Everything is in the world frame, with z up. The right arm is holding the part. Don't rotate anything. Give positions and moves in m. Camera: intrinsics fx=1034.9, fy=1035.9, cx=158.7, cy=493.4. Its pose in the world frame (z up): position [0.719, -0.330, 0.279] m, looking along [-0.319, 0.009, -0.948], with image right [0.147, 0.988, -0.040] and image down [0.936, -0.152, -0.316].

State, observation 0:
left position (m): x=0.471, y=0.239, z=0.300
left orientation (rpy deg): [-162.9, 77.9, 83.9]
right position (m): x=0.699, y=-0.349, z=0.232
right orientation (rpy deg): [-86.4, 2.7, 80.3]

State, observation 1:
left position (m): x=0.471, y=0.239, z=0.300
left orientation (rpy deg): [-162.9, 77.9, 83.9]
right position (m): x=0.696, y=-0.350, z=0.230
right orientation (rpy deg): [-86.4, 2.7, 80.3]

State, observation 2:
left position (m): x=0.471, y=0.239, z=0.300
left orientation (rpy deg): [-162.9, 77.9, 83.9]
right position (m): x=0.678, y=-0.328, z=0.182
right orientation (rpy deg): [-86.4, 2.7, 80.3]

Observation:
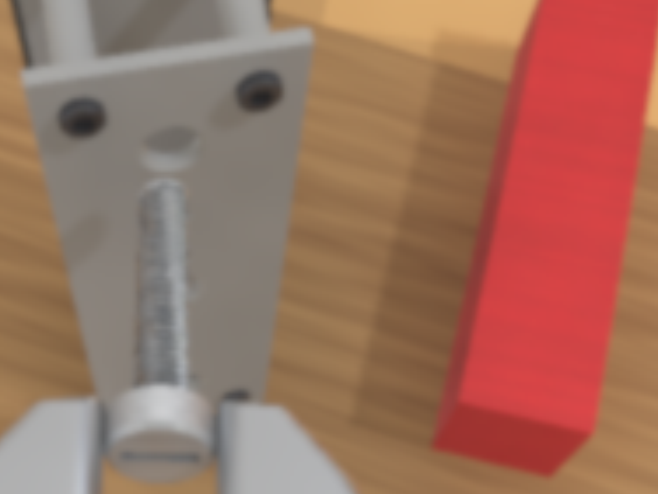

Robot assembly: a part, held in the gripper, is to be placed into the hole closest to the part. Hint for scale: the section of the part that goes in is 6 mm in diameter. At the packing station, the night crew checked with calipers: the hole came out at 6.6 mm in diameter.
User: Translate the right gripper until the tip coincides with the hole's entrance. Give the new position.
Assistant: x=0.674, y=-0.326, z=0.185
